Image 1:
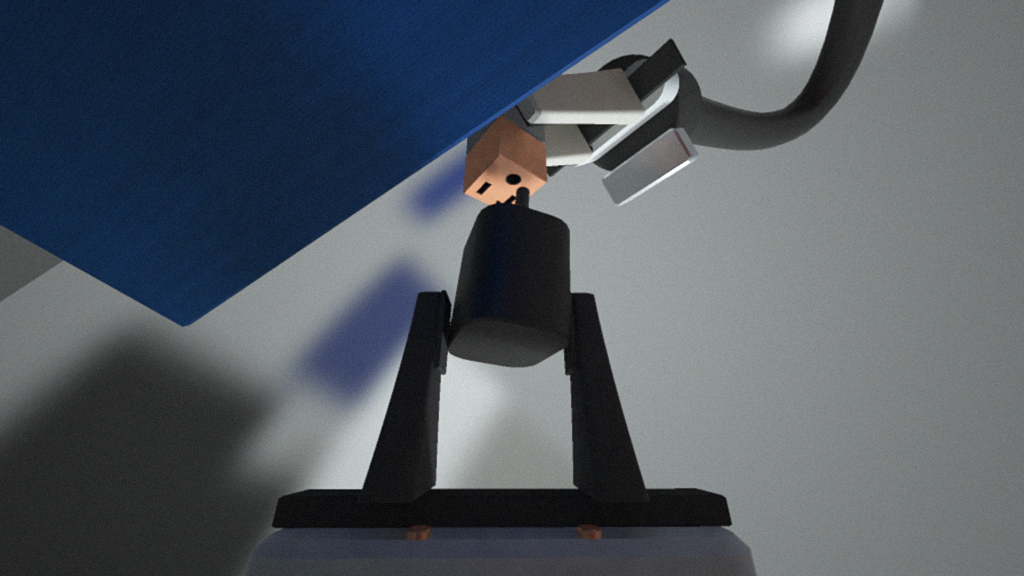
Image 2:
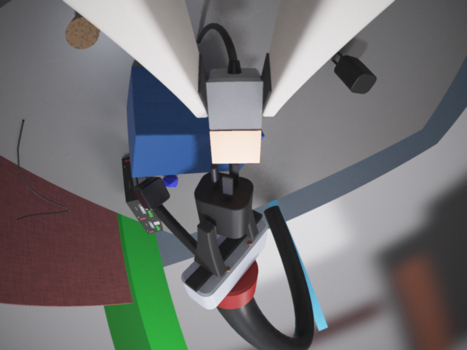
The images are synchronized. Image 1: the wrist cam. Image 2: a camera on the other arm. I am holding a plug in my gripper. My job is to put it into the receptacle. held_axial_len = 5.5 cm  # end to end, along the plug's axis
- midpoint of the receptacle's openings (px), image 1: [504, 188]
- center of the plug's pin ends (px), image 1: [517, 201]
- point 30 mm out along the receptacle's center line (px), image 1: [503, 253]
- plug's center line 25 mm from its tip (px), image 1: [511, 258]
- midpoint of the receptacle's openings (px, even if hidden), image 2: [235, 151]
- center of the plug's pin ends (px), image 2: [222, 168]
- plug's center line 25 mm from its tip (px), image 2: [224, 194]
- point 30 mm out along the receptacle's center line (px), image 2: [236, 190]
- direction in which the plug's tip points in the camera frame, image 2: [-0.01, -0.71, -0.71]
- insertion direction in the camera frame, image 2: [-0.03, -0.78, -0.63]
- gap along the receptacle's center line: 11.8 mm
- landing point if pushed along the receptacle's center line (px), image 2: [222, 152]
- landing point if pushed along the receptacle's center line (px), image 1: [516, 176]
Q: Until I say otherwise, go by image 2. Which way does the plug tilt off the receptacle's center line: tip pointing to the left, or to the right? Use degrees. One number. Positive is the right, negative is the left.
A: 1
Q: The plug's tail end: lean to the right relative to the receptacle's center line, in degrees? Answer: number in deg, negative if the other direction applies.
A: -1
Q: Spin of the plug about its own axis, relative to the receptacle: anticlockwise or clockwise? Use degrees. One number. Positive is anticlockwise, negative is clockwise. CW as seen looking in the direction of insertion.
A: 17
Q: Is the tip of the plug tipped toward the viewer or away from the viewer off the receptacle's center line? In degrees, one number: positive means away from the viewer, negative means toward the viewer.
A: -6
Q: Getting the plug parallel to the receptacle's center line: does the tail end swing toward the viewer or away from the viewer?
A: toward
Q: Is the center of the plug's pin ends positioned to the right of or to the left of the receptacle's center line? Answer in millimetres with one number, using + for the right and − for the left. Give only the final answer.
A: -8.0
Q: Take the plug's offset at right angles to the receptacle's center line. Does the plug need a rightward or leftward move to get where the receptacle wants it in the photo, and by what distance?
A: Rightward, 8.0 mm
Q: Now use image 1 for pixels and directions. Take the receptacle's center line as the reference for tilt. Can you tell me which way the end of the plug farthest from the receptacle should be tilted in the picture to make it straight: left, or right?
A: Right
